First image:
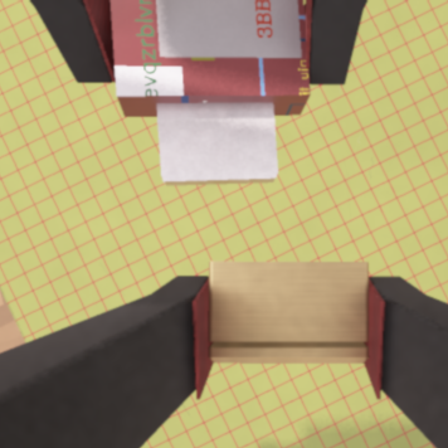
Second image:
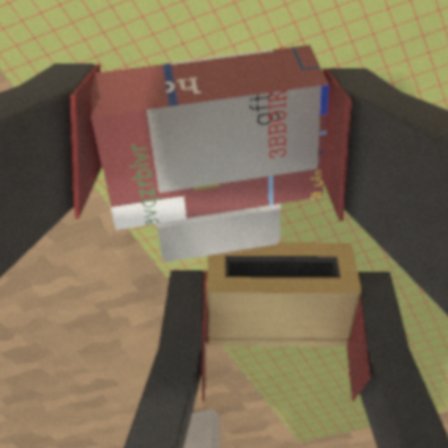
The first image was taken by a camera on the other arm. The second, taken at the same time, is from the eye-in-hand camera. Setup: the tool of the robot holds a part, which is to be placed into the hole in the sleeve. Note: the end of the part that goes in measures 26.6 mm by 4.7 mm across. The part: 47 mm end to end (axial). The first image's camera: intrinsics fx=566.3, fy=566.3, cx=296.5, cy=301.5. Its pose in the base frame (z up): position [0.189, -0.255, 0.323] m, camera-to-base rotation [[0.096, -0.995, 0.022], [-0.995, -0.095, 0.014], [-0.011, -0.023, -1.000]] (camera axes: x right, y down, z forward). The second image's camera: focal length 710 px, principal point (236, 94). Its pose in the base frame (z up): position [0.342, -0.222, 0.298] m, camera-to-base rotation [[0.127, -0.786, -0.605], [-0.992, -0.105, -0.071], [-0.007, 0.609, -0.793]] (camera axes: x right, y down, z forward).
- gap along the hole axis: 18.5 mm
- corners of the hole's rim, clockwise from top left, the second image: (228, 258), (334, 259), (336, 275), (229, 274)
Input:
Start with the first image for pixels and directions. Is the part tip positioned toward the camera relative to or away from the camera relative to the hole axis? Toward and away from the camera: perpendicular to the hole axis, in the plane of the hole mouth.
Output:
toward
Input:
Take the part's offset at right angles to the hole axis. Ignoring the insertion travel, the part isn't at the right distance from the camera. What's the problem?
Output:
It's too close to the camera.
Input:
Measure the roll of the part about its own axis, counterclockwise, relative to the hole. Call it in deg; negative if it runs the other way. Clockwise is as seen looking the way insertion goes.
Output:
9
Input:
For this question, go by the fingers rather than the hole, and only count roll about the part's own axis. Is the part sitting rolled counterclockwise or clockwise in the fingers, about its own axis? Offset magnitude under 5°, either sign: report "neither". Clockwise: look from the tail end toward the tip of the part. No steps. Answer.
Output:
counterclockwise
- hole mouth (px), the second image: (282, 266)
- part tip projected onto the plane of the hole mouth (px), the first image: (220, 261)
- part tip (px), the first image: (220, 182)
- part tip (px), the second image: (220, 245)
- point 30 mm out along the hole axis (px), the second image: (291, 182)
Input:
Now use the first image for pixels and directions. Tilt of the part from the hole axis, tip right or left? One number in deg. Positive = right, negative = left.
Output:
4
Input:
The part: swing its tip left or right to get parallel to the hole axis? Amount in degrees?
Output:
left, 4°
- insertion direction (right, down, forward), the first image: [0.00, 1.00, -0.02]
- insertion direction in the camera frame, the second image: [-0.03, 0.79, 0.61]
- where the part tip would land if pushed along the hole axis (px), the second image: (219, 295)
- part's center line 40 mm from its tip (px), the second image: (209, 109)
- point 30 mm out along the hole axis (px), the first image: (289, 144)
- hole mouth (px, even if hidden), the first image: (289, 264)
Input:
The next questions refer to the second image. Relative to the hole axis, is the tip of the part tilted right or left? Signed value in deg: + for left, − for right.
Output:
-4
